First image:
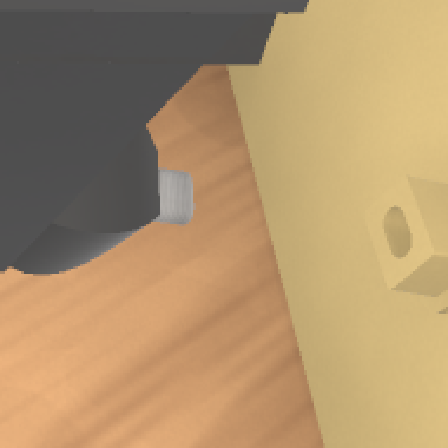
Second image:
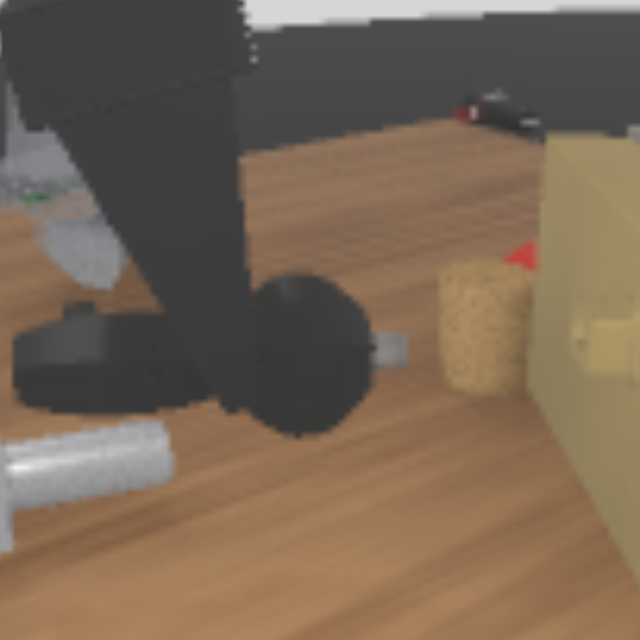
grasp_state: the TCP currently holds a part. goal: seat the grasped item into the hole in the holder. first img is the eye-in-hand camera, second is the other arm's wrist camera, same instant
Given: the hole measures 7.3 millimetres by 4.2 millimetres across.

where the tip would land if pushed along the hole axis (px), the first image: (379, 233)

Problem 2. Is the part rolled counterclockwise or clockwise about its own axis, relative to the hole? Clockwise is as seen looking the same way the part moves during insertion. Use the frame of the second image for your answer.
clockwise

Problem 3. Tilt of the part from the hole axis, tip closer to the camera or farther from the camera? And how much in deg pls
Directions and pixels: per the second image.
farther, 1°
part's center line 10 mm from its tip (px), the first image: (114, 188)

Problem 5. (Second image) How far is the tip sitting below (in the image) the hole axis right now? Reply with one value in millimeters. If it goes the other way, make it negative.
2.3

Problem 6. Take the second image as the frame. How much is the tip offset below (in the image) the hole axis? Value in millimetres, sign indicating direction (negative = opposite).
2.3
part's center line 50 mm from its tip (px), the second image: (95, 365)

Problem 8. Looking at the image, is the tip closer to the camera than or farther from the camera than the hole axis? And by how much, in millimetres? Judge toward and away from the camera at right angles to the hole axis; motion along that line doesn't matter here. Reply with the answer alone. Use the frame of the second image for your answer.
farther, 2.8 mm

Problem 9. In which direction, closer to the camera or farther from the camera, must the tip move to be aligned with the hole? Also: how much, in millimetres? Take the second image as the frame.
closer, 2.8 mm

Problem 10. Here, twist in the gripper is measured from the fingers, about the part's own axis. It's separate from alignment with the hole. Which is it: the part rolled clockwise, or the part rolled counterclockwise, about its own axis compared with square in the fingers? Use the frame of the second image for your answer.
clockwise
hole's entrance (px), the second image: (580, 334)
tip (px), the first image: (186, 198)
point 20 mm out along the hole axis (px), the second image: (460, 335)
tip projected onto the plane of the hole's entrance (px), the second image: (576, 348)
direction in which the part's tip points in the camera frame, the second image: [0.97, -0.06, 0.23]
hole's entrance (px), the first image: (397, 232)
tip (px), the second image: (405, 349)
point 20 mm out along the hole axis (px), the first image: (261, 207)

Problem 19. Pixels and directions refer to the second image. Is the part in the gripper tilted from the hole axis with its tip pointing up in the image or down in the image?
up
